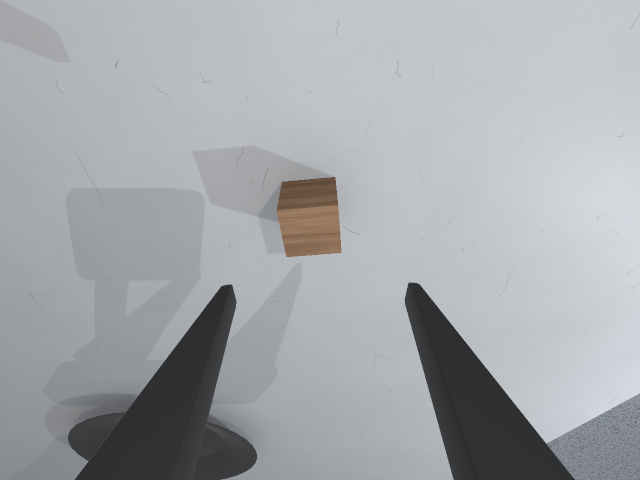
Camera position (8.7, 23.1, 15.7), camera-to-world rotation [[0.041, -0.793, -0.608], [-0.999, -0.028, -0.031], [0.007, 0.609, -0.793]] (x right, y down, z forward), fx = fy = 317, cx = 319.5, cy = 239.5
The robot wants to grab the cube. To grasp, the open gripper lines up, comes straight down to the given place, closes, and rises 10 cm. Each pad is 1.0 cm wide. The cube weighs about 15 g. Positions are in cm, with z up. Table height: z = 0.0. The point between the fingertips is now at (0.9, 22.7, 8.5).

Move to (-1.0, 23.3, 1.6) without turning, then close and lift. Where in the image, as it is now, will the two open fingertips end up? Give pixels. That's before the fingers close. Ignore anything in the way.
(254, 223) and (360, 221)

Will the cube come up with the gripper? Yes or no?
Yes

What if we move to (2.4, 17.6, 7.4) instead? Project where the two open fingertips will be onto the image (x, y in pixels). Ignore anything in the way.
(389, 243) and (559, 241)

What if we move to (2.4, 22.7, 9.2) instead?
(223, 276) and (422, 274)

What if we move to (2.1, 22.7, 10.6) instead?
(211, 321) and (434, 319)

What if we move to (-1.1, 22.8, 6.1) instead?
(249, 286) and (382, 284)

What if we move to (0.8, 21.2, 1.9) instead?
(292, 198) and (406, 197)

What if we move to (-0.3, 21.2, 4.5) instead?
(289, 247) and (414, 246)

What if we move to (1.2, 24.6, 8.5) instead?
(175, 287) and (352, 285)

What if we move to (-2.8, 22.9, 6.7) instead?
(249, 321) and (376, 319)
